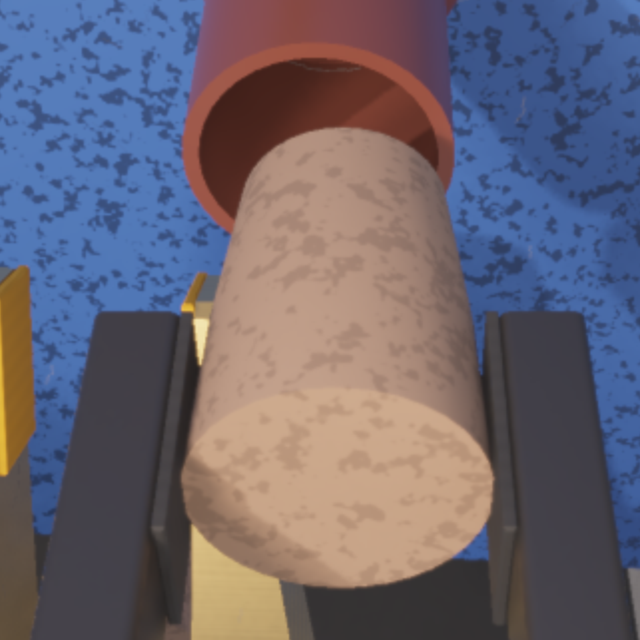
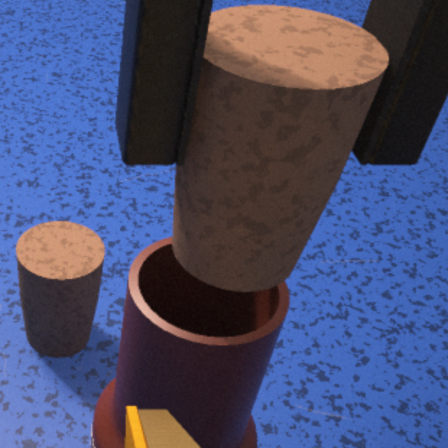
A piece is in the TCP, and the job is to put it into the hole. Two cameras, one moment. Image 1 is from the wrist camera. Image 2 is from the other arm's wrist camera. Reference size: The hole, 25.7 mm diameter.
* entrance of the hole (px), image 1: [318, 159]
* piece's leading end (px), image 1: [344, 211]
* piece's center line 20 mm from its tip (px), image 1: [341, 349]
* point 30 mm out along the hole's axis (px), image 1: [308, 359]
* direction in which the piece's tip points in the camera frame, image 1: [0.00, -0.71, 0.70]
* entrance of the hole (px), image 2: [207, 284]
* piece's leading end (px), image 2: [232, 249]
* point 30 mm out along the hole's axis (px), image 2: [241, 143]
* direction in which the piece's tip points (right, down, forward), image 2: [-0.02, 0.73, 0.68]
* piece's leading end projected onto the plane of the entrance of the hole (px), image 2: [223, 285]
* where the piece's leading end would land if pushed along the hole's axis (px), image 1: [345, 160]
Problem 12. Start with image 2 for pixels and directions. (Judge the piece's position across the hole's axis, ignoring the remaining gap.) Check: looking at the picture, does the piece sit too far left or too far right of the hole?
Too far right
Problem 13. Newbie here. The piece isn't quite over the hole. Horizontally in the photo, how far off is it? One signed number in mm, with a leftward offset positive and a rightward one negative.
-2.7 mm
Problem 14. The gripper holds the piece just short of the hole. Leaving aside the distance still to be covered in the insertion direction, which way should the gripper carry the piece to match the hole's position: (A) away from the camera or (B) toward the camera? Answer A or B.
B
